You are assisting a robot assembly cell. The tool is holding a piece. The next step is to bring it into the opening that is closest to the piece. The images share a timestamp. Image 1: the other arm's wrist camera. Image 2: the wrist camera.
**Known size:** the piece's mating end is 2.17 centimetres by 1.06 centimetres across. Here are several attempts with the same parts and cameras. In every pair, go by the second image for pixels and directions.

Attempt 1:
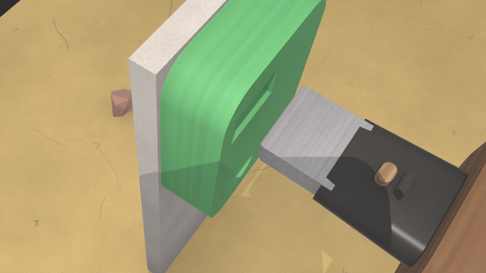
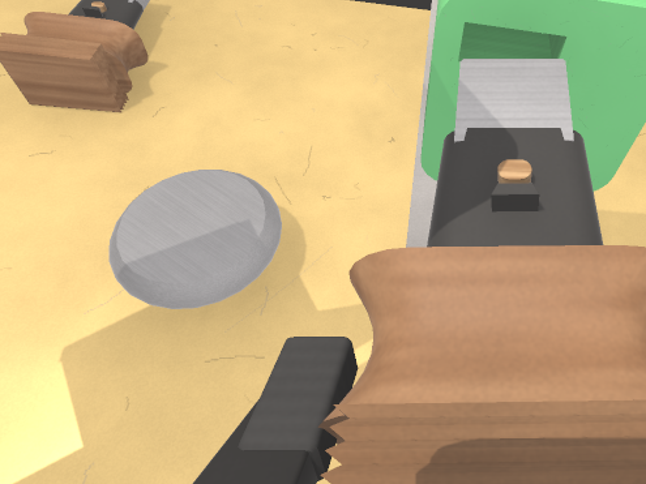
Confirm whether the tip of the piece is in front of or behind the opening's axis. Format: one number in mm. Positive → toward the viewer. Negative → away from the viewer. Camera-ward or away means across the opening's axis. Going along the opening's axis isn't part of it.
-0.4

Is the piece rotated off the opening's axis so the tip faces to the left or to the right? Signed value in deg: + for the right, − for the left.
2

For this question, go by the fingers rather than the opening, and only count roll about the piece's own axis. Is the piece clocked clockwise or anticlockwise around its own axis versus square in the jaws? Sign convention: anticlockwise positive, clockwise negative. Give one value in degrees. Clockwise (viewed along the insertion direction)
0

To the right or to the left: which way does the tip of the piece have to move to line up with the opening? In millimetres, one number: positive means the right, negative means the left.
0.0

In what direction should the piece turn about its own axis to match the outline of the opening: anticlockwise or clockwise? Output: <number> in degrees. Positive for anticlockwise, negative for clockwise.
-12

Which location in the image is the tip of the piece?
(512, 76)

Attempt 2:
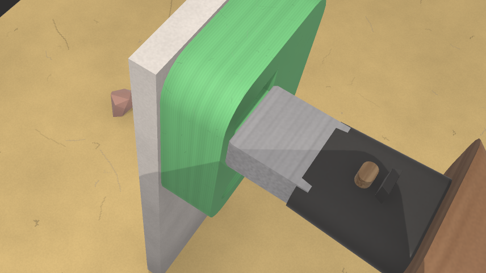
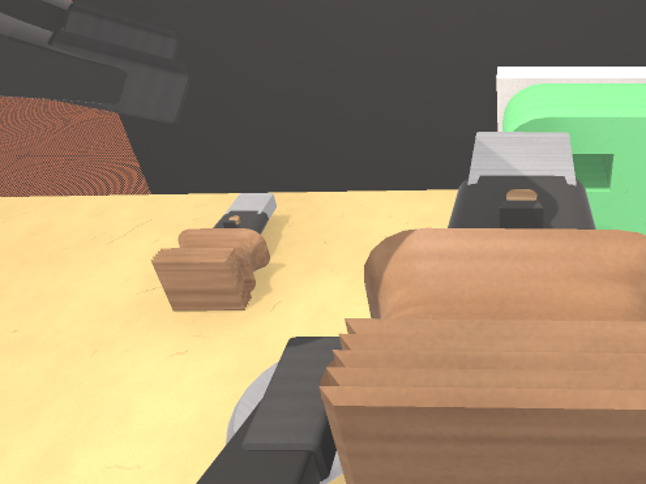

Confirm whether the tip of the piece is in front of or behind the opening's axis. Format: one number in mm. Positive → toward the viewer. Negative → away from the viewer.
10.2

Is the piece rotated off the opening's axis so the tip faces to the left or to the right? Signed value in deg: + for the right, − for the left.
1

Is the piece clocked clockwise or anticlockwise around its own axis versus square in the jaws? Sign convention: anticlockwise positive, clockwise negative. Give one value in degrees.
0

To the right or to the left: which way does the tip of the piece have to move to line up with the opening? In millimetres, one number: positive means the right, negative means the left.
10.7

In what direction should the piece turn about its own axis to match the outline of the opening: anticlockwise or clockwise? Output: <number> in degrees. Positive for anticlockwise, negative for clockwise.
0

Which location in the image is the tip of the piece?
(522, 150)

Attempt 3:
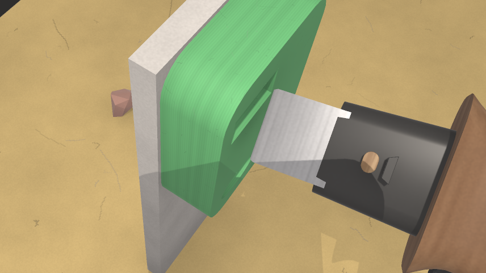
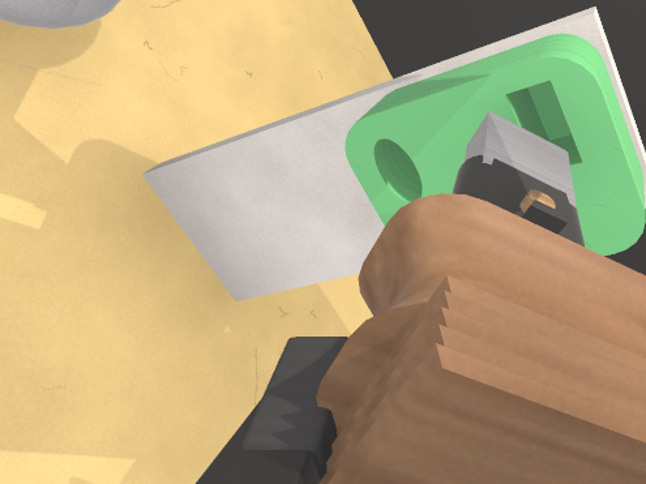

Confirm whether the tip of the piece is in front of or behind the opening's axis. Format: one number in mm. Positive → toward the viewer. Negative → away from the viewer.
-4.8

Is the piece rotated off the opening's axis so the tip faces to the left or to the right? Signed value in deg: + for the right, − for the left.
-11

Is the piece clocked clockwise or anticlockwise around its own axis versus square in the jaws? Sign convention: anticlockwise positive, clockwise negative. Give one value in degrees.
-31

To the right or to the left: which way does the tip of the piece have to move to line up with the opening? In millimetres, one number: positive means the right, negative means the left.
4.6

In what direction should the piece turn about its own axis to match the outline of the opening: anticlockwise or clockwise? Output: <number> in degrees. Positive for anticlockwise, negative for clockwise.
-37

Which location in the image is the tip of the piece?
(517, 146)

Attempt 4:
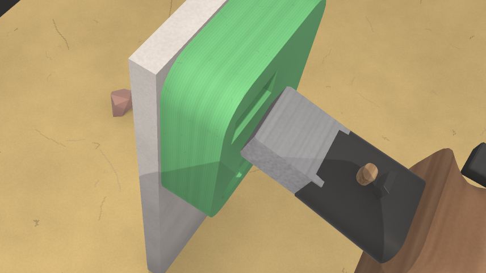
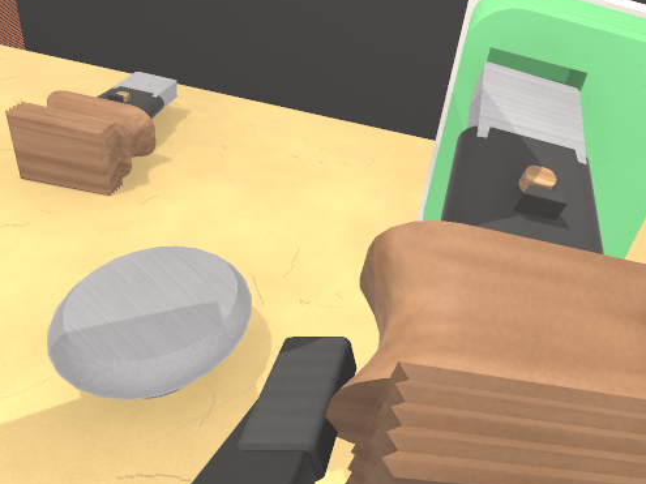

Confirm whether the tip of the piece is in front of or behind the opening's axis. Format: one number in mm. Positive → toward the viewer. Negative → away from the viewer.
-0.2

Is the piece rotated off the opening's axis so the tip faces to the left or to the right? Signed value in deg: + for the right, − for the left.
2

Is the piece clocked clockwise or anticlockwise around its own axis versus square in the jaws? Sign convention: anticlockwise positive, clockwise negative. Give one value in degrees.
-20

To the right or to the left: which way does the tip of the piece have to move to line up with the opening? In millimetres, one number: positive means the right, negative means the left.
1.8

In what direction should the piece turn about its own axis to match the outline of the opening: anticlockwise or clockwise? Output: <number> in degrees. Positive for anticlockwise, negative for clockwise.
4

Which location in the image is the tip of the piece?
(524, 91)
